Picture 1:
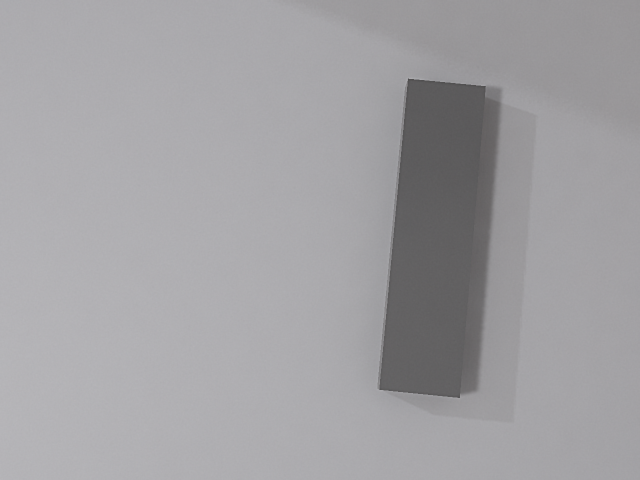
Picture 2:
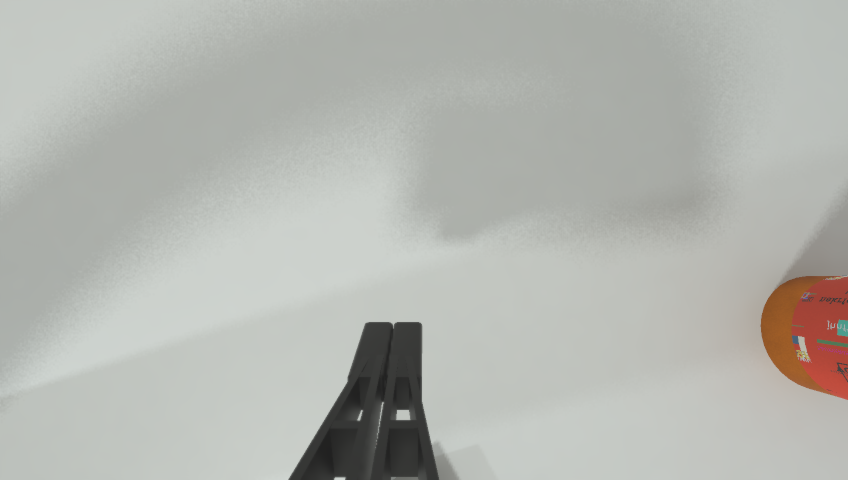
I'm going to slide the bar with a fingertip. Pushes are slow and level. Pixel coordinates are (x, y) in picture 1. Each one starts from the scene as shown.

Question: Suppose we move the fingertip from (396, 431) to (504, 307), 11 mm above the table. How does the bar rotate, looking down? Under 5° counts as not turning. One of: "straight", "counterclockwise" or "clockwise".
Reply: counterclockwise

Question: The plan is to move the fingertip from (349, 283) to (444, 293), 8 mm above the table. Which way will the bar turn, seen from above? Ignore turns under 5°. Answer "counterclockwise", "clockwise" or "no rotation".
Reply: counterclockwise

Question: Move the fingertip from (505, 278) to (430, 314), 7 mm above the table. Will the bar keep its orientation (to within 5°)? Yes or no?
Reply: No

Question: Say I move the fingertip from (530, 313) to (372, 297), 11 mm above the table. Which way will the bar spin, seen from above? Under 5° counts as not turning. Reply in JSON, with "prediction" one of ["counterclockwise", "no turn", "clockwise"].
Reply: {"prediction": "clockwise"}

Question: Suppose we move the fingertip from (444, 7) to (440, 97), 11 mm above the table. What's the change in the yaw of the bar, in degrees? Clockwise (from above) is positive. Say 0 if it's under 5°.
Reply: 0

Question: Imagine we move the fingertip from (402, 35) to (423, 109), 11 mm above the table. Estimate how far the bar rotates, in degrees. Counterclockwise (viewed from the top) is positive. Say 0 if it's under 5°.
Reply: 0

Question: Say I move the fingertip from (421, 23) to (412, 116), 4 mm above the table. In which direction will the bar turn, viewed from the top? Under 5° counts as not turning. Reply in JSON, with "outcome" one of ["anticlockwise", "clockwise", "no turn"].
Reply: {"outcome": "no turn"}

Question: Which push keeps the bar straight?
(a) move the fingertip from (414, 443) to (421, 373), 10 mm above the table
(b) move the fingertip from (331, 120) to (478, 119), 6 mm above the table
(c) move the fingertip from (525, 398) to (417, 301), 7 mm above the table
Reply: (a)

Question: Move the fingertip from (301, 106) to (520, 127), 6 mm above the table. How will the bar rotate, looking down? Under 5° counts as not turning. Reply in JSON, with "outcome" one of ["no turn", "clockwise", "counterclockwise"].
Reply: {"outcome": "clockwise"}
